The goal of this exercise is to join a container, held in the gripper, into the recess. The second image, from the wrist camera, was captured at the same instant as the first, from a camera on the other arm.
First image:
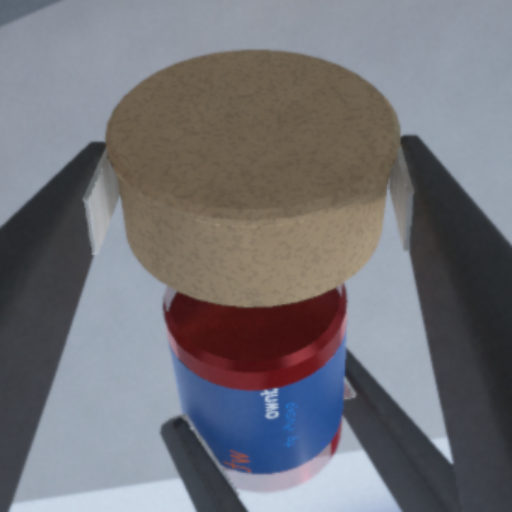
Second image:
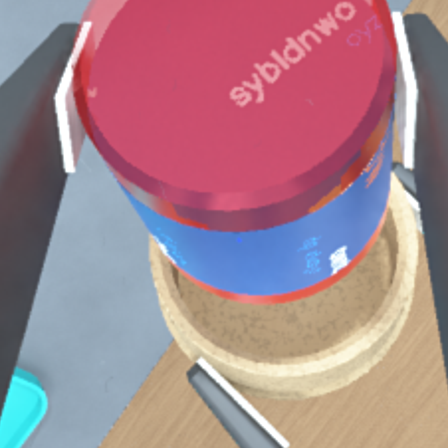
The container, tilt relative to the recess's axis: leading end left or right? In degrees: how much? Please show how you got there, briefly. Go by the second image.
Leading end at [266, 187]
50 mm back along its center line: [239, 88]
If it were straight, that would be at [257, 87]
The difference has a component of 17.7 px left
At about 6.05 px/mm, that's 17.7 / 6.05 = 2.9 mm
Its back end leans asin(2.9 / 50) = 3° that way, so its leading end points right
Final answer: right, 3°
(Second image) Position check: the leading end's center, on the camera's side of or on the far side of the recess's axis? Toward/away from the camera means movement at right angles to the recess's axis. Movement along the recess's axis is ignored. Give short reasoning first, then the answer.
The second image: leading end at [266, 187], recess at [282, 241]
The first image: leading end at [254, 293], recess at [253, 215]
Let g be the gap along the axis, d the offset away from the second image's camera, and s the offset to the right in the second image
s ≈ -2.5 mm
In the second image it looks 11.5 mm out along the axis: 0.28 g + 0.96 d + 0.02 s = 11.5
In the first image it looks 21.3 mm out along the axis: 0.77 g - 0.49 d + 0.42 s = 21.3
Solving: g = 30.9 mm, d = 3.0 mm
Final answer: far side
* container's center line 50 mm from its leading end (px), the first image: [261, 399]
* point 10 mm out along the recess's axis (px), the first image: [253, 245]
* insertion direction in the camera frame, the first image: [-0.03, -0.73, -0.68]
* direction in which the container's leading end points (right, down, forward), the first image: [-0.07, -0.71, -0.71]
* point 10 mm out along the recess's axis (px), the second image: [281, 228]
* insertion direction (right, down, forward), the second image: [0.09, 0.33, 0.94]
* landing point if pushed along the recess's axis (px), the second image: [270, 230]
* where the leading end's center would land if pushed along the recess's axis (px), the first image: [253, 205]
